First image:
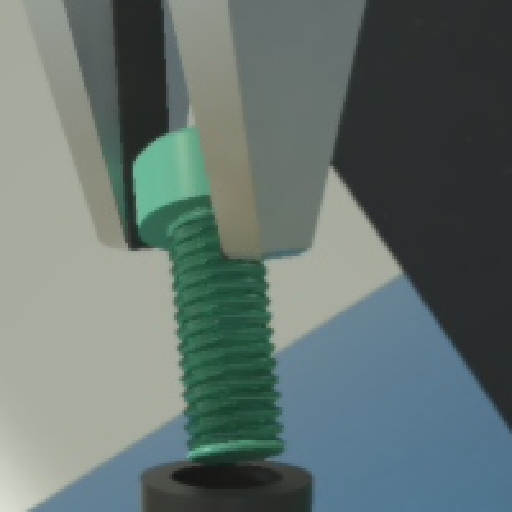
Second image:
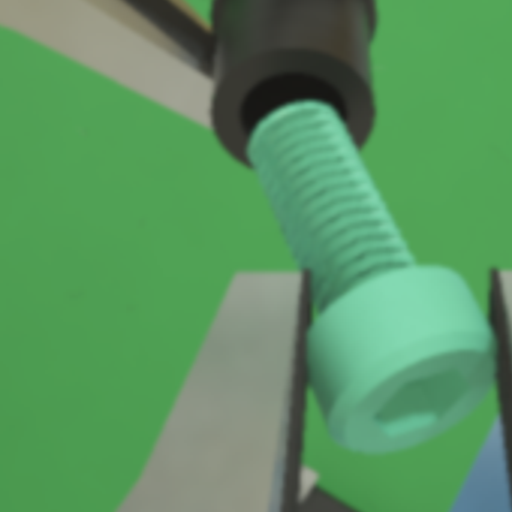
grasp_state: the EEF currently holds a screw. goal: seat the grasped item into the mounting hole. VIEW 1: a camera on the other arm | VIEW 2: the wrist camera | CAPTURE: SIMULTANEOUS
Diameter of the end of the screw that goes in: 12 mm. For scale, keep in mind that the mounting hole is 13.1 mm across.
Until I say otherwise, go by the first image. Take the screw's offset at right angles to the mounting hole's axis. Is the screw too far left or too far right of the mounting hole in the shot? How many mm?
Right, 1 mm

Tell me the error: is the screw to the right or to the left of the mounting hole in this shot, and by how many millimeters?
To the right, 1 millimeter

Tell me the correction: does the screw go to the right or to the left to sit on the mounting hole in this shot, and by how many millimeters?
To the left, 1 millimeter

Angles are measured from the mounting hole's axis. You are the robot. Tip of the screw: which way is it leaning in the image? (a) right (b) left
a

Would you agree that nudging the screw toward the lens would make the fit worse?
No

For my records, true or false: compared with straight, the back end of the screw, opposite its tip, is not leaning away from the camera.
False
